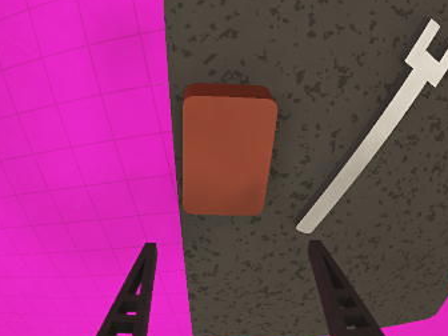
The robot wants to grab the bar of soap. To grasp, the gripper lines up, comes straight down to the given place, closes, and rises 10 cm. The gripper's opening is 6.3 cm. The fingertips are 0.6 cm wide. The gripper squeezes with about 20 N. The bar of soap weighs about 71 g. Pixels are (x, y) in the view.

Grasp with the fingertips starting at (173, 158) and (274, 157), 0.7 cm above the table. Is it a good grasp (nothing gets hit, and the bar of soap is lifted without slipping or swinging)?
Yes.
